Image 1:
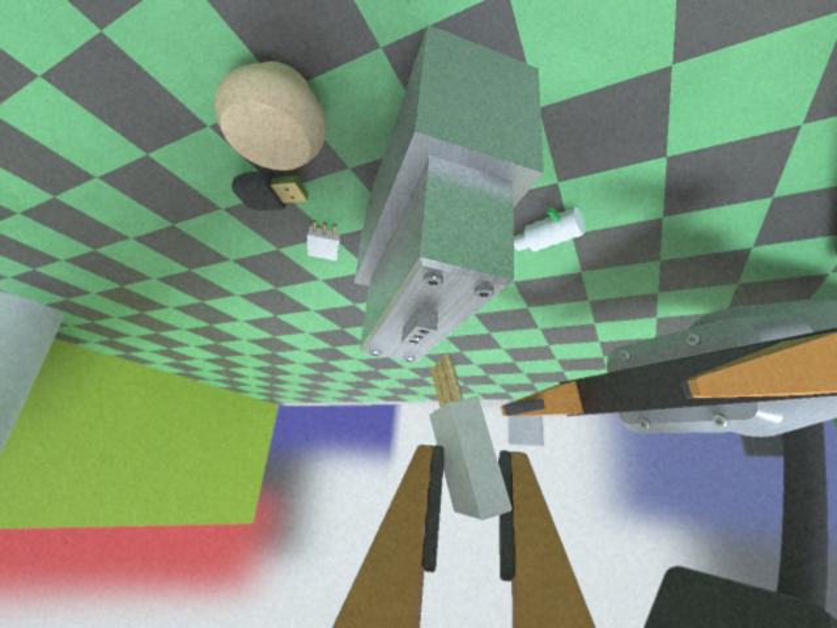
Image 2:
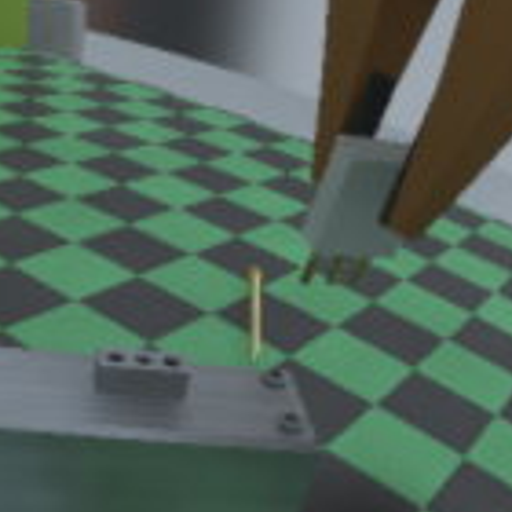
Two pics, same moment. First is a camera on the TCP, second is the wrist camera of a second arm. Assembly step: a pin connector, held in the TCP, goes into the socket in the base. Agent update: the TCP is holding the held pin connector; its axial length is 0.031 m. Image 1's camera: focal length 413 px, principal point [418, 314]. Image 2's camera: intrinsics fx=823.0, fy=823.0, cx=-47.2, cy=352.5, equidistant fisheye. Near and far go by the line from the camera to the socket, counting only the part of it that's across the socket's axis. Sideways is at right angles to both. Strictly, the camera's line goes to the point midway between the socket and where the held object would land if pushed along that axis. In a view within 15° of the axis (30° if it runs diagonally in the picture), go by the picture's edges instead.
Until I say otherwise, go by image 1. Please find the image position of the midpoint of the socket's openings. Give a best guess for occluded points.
[418, 337]

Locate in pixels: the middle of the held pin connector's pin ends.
[439, 361]

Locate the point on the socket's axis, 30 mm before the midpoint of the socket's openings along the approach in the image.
[409, 439]

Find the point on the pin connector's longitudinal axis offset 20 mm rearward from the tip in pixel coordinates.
[465, 456]

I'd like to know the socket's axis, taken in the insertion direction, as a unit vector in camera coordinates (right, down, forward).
[0.08, -0.91, 0.40]

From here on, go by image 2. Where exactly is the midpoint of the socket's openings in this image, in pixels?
[143, 359]

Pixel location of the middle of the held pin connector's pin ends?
[329, 282]

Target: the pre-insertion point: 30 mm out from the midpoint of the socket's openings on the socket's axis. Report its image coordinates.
[170, 203]

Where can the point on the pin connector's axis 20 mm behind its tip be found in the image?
[368, 200]

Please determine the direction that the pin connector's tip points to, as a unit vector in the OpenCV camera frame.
[0.00, 0.60, 0.80]

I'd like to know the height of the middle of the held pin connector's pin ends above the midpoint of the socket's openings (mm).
17.0

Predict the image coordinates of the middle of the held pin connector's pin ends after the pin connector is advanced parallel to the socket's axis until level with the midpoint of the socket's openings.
[306, 361]

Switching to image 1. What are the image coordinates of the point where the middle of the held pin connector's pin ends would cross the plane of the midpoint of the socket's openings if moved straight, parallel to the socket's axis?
[444, 291]

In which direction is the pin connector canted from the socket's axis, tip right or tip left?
Left

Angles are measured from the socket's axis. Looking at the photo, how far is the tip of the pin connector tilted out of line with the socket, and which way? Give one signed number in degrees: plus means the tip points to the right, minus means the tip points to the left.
-19°

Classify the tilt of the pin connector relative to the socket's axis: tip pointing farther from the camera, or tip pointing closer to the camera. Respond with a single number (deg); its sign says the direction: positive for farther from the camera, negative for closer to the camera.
-6

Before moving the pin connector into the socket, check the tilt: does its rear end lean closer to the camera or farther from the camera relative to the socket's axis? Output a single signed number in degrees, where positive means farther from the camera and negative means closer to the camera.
6

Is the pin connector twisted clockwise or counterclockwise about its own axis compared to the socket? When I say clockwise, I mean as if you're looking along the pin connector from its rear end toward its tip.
Counterclockwise

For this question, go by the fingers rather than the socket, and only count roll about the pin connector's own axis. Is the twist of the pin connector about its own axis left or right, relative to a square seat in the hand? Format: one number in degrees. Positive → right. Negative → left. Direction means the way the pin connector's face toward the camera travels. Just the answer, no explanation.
20

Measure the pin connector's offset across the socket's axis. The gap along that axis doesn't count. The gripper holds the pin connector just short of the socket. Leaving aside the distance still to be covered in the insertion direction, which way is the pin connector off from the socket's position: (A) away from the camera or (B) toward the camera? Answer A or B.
B

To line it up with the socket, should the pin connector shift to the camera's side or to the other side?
the other side
